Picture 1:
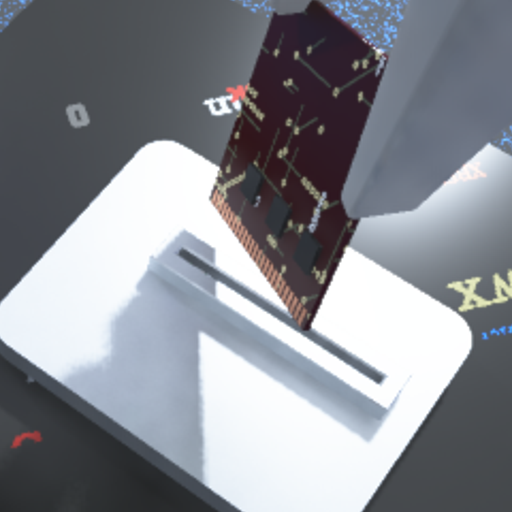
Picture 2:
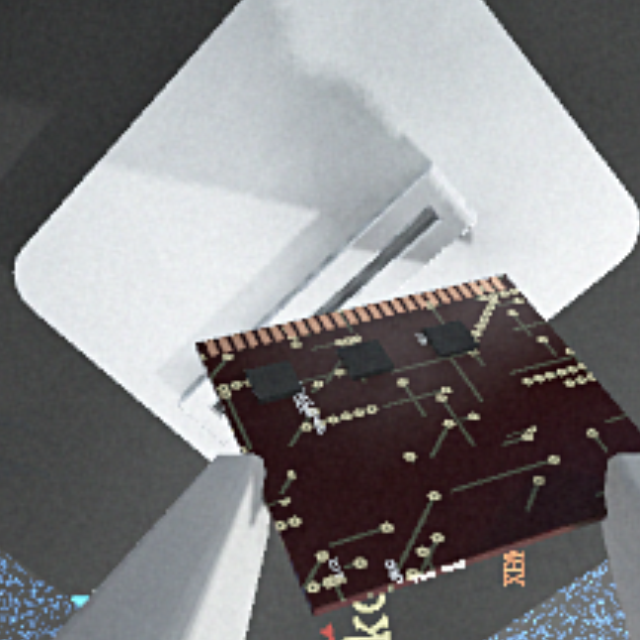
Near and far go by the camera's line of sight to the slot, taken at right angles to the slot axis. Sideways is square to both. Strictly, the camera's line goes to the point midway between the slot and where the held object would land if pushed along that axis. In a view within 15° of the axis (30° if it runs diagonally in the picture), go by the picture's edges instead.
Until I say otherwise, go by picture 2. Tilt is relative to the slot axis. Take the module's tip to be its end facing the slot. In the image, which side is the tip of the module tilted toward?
Left

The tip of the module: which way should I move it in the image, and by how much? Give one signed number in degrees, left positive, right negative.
-28°

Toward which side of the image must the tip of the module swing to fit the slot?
Right

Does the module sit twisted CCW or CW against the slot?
It sits twisted 42° CW.

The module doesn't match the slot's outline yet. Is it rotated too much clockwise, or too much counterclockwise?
It's rotated too much clockwise.

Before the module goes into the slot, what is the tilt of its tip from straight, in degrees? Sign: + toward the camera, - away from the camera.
+10°

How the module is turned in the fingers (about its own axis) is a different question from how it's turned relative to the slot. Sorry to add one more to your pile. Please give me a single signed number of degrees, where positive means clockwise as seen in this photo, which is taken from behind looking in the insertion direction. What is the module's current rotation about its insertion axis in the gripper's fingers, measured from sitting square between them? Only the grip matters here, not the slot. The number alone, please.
4

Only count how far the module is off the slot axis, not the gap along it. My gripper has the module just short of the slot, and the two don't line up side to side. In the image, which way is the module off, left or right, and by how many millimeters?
Right, 6.2 mm

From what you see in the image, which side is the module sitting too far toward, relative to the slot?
The right

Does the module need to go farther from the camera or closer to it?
Farther from the camera, by 7.8 mm.

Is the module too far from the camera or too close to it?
Too close to the camera, by 7.8 mm.

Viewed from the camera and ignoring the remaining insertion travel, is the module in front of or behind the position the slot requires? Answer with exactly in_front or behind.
in_front
